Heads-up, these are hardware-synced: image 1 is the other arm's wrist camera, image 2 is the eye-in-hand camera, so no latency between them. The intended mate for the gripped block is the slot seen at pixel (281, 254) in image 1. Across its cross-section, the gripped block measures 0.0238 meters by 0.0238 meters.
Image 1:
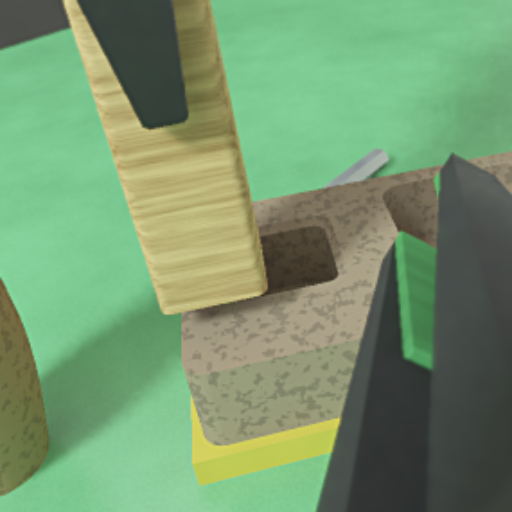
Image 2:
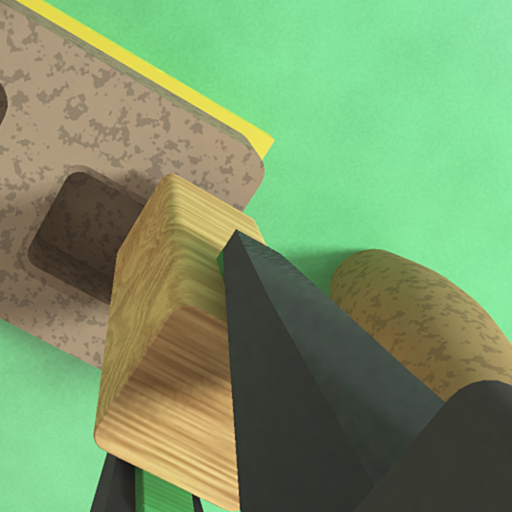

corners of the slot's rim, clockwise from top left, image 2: [72, 167], [172, 223], [117, 313], [20, 262]
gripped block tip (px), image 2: [185, 241]
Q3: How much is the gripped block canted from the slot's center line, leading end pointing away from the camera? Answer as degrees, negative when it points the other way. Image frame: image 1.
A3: 0
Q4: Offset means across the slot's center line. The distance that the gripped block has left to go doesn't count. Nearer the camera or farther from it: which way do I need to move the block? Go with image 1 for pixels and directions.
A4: Farther from it.
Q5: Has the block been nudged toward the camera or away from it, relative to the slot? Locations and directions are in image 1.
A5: Toward it
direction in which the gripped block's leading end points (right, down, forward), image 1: [0.09, 0.86, 0.51]
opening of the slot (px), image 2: [95, 243]
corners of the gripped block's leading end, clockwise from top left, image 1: [163, 254], [259, 235], [269, 294], [161, 317]
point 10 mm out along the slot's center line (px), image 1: [275, 223]
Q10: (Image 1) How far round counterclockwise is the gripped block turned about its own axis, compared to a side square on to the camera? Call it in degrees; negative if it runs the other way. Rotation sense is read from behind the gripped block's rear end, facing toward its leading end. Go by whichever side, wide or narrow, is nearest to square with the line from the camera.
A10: -6
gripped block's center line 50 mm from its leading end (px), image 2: [200, 339]
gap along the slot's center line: 8 mm
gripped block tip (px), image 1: [213, 273]
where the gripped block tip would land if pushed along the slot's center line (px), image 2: [184, 230]
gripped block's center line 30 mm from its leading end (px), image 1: [185, 163]
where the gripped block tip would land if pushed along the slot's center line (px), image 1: [220, 299]
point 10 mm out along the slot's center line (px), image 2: [92, 257]
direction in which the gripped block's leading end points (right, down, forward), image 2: [0.03, -0.36, 0.93]
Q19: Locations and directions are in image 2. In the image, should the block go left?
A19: Yes
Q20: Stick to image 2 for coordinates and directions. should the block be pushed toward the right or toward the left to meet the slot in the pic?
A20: toward the left
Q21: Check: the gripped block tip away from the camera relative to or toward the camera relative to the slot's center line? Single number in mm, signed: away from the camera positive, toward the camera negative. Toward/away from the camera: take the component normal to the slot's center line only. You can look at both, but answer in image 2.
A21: -4
